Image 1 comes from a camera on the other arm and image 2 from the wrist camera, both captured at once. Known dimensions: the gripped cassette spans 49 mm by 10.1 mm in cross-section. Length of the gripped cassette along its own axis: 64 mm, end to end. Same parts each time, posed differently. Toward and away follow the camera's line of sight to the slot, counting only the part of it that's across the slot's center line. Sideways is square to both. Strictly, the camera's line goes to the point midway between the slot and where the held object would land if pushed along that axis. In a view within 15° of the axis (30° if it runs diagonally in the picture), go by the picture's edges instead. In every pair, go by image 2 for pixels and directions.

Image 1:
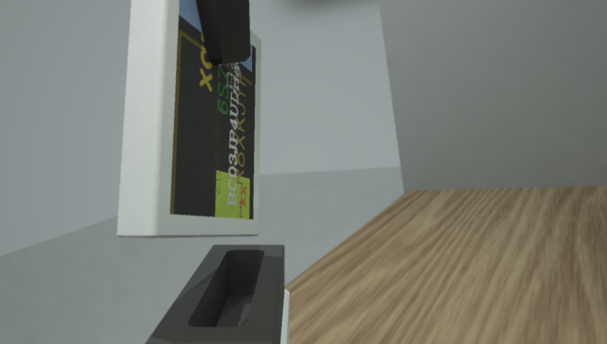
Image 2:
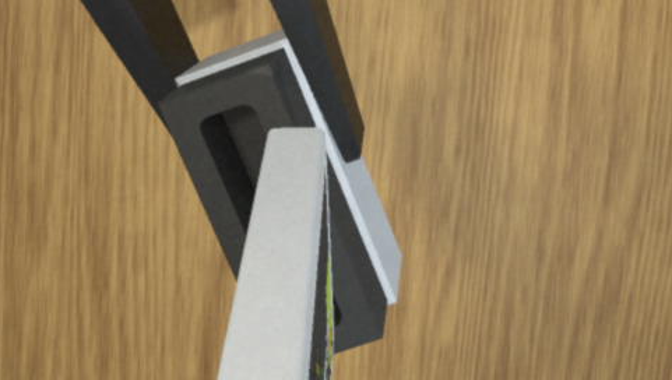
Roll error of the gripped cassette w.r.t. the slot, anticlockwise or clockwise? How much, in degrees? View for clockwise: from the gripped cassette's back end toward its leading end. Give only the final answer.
21° clockwise

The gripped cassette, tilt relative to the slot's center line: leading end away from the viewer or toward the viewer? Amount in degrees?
11° toward

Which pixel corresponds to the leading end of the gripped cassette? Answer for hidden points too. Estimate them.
[303, 238]

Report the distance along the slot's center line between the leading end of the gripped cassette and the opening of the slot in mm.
11 mm

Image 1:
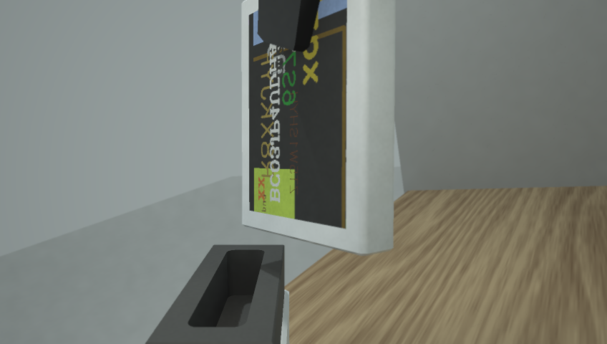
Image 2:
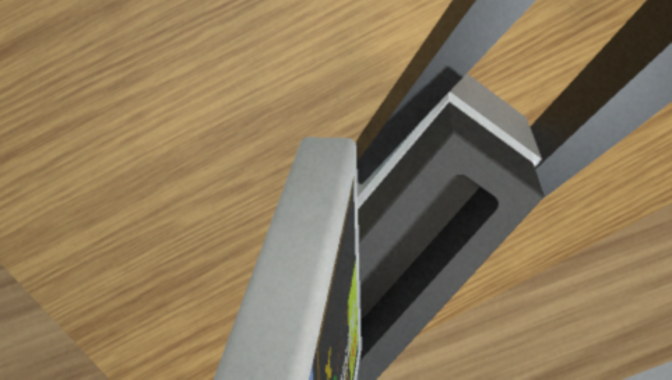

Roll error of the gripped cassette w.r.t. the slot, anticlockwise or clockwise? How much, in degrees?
38° anticlockwise

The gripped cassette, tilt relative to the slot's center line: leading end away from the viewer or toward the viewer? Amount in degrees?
4° toward

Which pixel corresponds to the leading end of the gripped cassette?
[332, 250]

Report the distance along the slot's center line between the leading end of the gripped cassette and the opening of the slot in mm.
12 mm

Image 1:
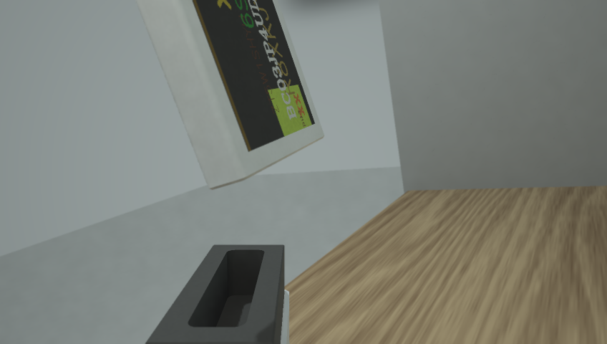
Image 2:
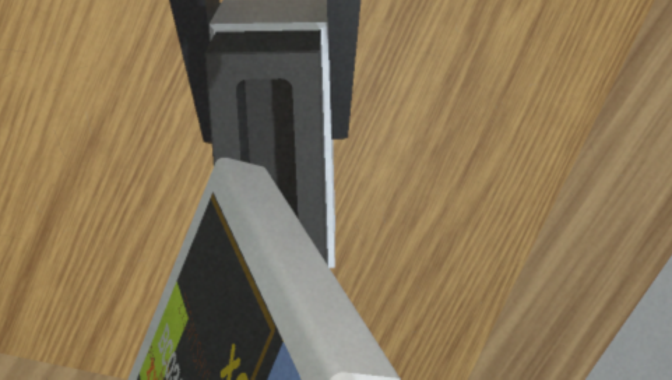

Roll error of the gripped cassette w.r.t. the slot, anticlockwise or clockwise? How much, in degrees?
25° clockwise

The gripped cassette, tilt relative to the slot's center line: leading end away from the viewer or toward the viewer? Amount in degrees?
6° away

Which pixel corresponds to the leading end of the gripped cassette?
[195, 279]

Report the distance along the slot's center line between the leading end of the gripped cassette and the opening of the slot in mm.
31 mm

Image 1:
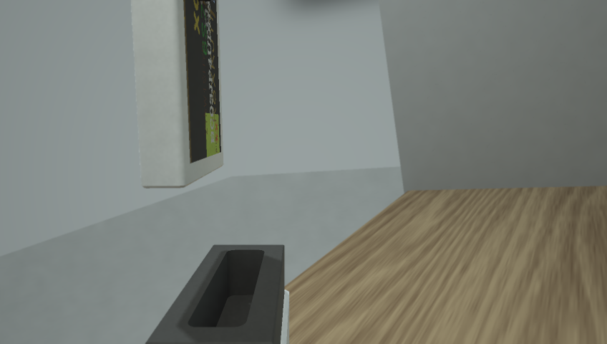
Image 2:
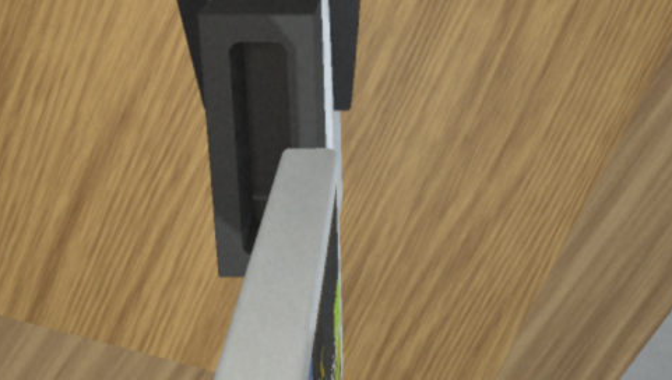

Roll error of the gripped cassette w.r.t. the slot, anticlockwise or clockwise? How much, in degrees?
0°

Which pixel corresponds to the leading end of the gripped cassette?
[314, 263]

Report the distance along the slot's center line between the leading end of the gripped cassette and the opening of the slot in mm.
26 mm

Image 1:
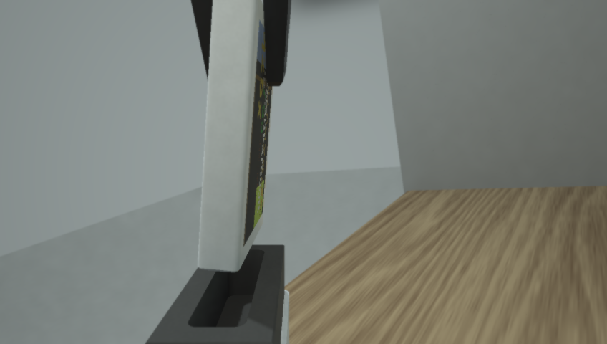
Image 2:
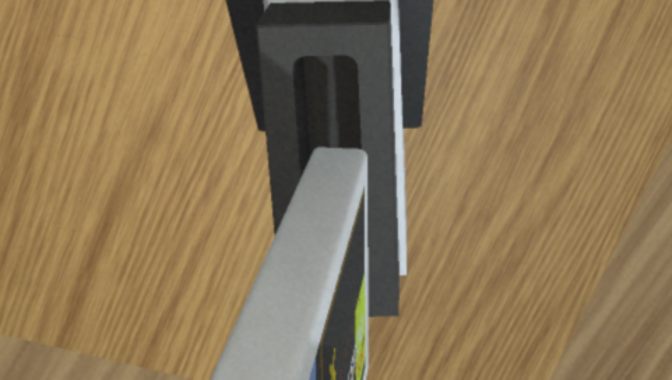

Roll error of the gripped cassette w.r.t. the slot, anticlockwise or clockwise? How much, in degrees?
2° clockwise

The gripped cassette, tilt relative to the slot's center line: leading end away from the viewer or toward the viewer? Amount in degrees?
1° toward

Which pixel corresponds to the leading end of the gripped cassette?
[342, 263]

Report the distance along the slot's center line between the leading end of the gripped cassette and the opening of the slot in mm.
6 mm
